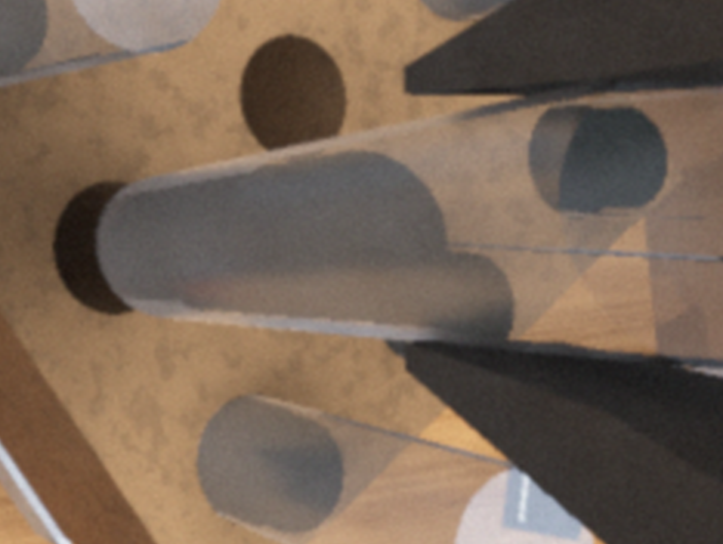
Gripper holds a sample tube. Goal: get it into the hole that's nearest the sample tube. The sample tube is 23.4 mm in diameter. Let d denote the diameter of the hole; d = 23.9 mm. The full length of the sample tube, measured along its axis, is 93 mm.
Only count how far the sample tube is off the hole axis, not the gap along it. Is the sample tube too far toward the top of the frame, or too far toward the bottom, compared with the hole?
Too far toward the top
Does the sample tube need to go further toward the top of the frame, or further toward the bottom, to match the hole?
Further toward the bottom
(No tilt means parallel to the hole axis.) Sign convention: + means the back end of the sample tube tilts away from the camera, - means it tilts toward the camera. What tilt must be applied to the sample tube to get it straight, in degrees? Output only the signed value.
+11
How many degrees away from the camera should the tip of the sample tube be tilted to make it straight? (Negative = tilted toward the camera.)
-11°
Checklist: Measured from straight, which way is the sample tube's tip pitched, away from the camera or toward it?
The tip is pitched 11° away from the camera.
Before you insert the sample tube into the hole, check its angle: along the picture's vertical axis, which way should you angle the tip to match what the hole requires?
Up
